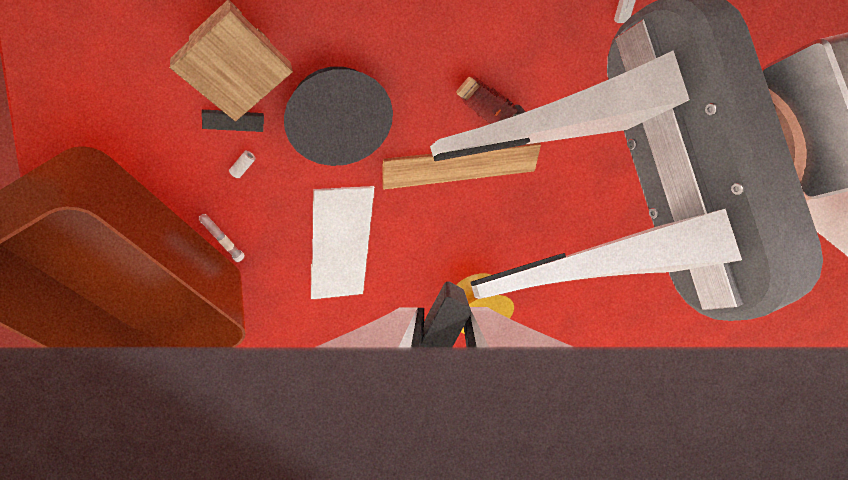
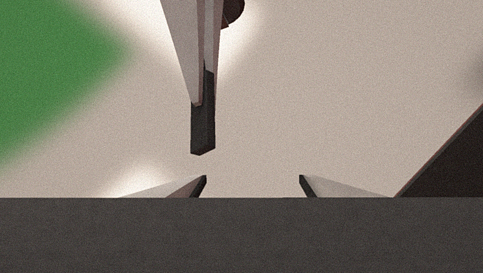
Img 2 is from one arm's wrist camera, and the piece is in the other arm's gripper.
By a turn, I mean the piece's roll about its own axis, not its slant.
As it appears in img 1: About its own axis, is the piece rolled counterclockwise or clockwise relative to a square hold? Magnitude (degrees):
clockwise, 29°
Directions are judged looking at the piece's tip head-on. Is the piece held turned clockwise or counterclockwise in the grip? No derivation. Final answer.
counterclockwise
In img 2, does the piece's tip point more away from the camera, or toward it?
toward
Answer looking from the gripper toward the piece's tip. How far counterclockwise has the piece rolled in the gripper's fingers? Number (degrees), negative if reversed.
-29
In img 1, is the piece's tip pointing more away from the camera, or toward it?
away
